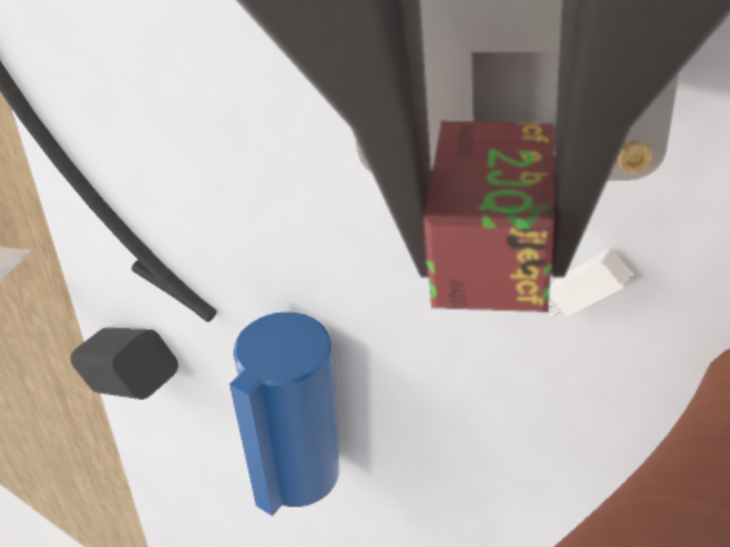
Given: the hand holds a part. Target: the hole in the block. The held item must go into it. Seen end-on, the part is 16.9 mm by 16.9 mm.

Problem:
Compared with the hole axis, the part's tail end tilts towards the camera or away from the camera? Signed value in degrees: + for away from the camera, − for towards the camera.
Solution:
-1
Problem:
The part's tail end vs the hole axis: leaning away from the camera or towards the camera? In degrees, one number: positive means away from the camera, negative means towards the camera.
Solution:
-1
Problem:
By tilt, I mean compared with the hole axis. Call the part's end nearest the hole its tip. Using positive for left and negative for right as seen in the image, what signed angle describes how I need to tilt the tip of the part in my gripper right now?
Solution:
3°
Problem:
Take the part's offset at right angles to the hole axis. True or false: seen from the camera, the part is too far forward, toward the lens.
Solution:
False
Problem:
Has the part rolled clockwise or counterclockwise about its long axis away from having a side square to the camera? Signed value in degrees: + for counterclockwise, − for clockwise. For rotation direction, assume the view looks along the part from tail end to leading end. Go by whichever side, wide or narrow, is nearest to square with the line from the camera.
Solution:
4
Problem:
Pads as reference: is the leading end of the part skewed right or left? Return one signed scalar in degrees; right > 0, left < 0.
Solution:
3
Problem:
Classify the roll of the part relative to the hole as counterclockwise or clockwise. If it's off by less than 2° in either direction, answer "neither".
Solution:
neither
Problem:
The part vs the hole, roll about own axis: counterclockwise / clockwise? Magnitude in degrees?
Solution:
0°
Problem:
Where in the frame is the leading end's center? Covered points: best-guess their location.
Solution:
(497, 165)
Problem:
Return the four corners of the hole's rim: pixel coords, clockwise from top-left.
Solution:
(471, 51), (589, 51), (581, 151), (473, 151)
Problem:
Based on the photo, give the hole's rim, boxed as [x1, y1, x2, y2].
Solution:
[471, 51, 589, 151]
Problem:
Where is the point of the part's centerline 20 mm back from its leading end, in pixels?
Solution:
(490, 247)
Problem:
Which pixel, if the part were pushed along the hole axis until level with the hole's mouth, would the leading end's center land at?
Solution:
(497, 127)
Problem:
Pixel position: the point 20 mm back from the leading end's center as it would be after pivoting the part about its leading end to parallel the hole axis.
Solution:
(497, 248)
